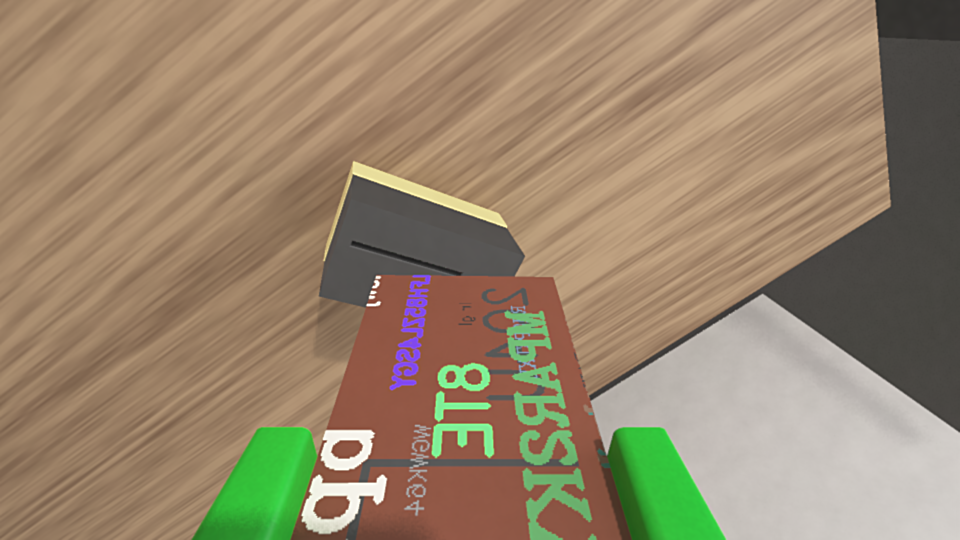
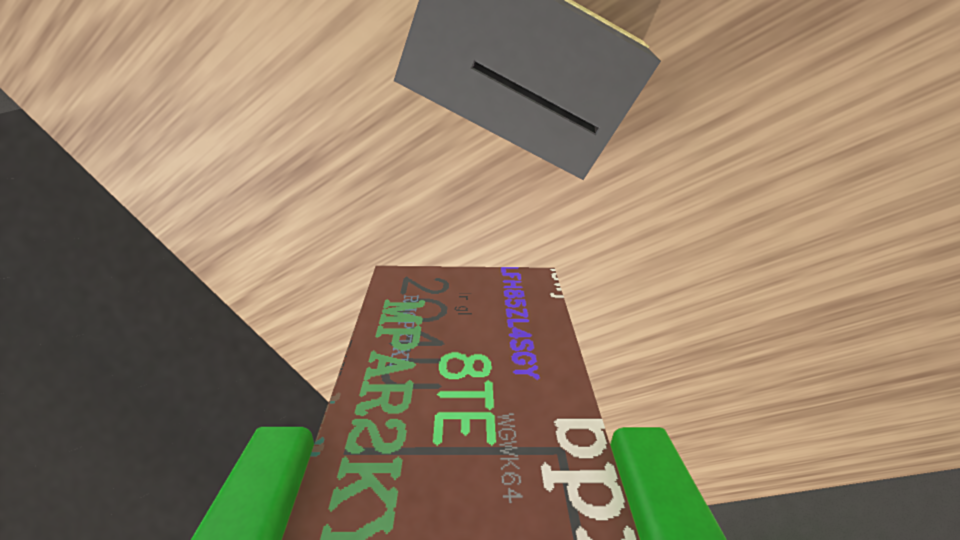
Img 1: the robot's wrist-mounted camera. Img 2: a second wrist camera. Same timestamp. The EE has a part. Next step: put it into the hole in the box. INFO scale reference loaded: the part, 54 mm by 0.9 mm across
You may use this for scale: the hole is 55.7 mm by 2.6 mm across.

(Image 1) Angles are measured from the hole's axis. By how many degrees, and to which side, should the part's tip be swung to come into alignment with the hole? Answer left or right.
11 degrees, left

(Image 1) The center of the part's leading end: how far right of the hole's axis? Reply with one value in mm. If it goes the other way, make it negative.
+18.9

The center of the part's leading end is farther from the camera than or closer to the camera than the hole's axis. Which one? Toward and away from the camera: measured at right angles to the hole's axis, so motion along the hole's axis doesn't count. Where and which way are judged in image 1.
closer

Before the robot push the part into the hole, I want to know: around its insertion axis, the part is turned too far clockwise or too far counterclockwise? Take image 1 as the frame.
Too far counterclockwise

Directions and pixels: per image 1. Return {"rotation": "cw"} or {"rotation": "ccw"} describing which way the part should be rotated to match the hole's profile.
{"rotation": "cw"}
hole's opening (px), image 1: (408, 260)
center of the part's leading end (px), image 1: (465, 276)
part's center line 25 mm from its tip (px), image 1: (464, 328)
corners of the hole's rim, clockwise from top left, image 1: (352, 241), (462, 273), (460, 277), (350, 245)
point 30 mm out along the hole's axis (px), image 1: (414, 292)
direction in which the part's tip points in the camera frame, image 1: [-0.02, -0.53, 0.85]
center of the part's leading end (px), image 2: (465, 267)
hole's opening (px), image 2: (536, 98)
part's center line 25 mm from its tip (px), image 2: (465, 318)
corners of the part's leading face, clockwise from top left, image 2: (380, 265), (549, 267), (549, 269), (380, 267)
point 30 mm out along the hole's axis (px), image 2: (530, 118)
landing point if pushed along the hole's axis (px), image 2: (499, 174)
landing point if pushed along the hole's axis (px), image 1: (433, 193)

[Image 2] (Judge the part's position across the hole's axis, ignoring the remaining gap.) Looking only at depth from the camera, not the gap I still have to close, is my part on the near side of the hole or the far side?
It's on the far side.

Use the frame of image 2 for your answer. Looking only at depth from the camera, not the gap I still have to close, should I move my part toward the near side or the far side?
Toward the near side.

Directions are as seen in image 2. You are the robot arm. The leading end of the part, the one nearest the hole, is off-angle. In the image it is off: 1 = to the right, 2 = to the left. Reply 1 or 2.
2

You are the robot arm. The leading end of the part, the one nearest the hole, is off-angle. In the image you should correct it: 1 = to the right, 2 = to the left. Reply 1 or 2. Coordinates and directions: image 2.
1
